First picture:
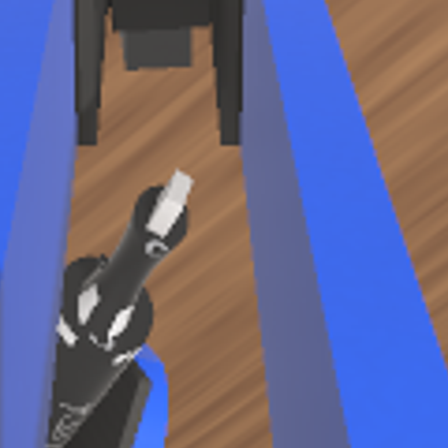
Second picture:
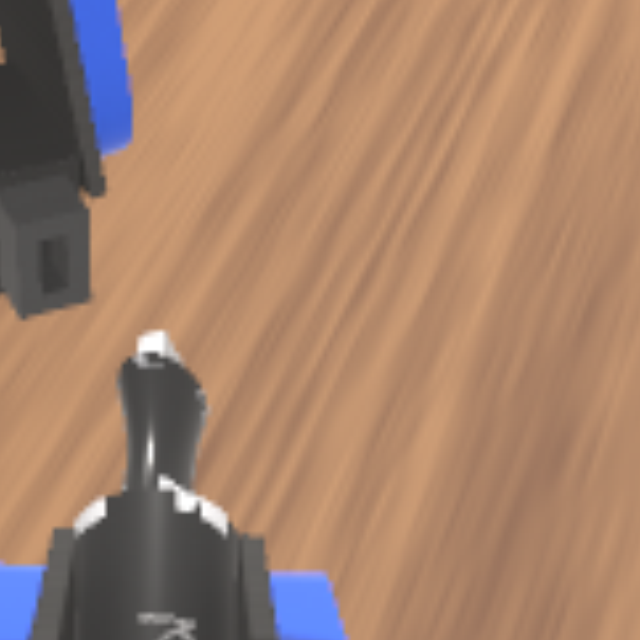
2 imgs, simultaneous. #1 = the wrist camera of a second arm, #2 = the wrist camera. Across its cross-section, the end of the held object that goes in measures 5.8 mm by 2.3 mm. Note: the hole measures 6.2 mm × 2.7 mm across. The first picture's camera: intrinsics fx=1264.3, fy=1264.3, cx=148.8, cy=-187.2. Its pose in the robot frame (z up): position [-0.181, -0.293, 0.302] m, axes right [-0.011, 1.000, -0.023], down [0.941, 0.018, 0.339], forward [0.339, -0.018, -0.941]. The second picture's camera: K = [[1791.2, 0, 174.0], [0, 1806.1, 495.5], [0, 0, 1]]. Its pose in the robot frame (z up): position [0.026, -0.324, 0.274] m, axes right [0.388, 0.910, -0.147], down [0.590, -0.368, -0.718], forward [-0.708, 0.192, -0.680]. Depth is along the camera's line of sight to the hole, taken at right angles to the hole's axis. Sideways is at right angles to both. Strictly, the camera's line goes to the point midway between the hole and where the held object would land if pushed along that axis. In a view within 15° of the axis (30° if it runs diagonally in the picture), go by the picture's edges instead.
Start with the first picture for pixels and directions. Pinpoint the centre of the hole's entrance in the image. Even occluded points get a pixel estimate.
x=153, y=40
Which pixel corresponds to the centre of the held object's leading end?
x=179, y=188
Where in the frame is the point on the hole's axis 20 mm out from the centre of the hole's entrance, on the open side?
x=151, y=180
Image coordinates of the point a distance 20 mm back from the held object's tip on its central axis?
x=108, y=298
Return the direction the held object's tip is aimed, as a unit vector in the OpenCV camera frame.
[0.43, -0.80, -0.41]
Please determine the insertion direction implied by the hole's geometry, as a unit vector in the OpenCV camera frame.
[0.01, -0.91, -0.42]
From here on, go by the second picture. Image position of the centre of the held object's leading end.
x=164, y=354
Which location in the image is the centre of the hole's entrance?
x=54, y=265
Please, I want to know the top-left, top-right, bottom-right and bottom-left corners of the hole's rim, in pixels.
x=38, y=241, x=66, y=234, x=68, y=288, x=41, y=295
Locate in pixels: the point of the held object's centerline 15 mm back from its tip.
x=159, y=489
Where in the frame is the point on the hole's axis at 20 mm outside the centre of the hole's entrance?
x=137, y=398
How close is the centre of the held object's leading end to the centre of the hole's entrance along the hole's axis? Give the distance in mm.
19 mm
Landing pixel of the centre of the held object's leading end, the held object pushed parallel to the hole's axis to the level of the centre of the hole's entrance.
x=83, y=231
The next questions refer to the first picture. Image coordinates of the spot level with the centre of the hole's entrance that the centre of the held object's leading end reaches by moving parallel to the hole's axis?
x=183, y=54
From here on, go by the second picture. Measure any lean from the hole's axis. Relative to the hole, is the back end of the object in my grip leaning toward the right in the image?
No
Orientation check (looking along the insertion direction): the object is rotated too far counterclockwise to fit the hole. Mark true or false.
True
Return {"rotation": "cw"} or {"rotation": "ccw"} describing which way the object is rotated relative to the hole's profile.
{"rotation": "ccw"}
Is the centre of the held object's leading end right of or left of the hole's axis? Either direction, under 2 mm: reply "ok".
right
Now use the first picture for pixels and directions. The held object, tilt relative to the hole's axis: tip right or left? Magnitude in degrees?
25° right
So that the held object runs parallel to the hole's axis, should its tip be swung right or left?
left
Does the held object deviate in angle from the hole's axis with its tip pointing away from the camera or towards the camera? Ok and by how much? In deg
2° towards
